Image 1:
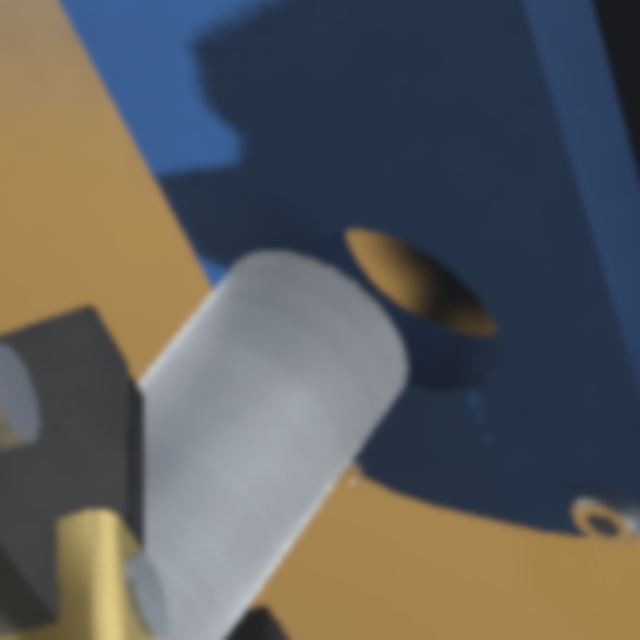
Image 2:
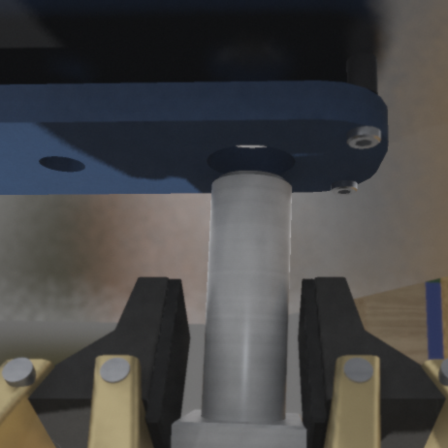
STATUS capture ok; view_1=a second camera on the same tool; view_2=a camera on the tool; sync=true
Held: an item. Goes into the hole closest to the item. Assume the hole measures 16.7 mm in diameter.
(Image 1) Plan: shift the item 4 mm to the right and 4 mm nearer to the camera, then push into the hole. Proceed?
Yes. It's already straight, so go ahead.

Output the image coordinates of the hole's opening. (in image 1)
[399, 314]

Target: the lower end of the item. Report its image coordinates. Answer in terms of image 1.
[322, 321]

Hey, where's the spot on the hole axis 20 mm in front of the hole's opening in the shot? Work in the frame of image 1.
[261, 513]

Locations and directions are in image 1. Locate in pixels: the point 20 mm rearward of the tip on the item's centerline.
[179, 508]

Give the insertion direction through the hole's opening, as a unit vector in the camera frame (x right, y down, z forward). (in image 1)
[0.55, -0.74, 0.39]

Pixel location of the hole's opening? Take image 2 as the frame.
[251, 162]

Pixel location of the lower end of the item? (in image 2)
[252, 182]

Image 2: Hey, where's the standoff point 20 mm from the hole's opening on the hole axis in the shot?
[250, 266]

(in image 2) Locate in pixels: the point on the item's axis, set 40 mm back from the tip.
[244, 385]

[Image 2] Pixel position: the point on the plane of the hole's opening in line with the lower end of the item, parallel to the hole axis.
[252, 173]

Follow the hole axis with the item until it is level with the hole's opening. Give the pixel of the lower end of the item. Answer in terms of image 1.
[334, 304]

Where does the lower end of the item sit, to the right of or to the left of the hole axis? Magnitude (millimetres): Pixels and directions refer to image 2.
0 mm

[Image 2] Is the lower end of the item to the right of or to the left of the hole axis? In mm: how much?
0 mm
